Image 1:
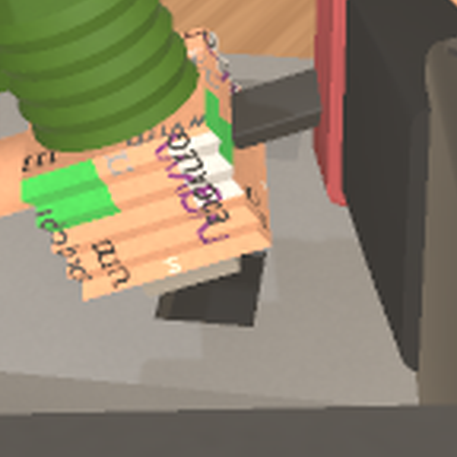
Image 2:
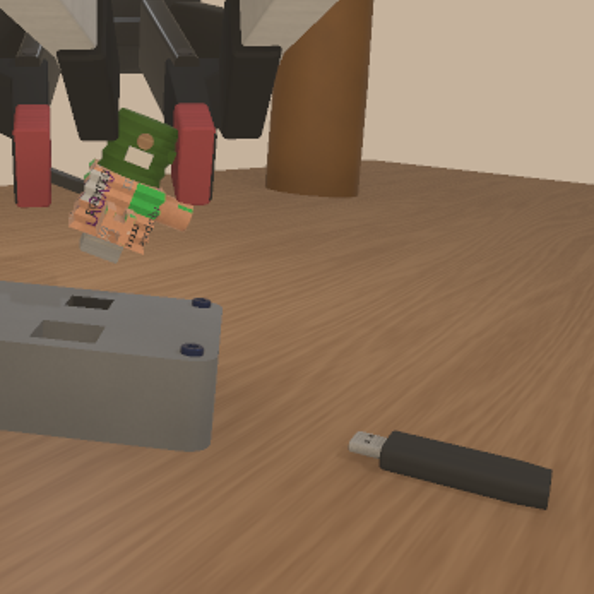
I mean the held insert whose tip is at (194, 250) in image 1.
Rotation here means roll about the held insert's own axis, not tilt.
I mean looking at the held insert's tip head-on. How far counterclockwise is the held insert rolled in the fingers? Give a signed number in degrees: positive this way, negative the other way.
1

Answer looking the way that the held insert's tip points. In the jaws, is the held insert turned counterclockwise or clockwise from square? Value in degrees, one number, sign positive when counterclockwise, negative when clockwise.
-1

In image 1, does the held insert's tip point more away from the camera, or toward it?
Away
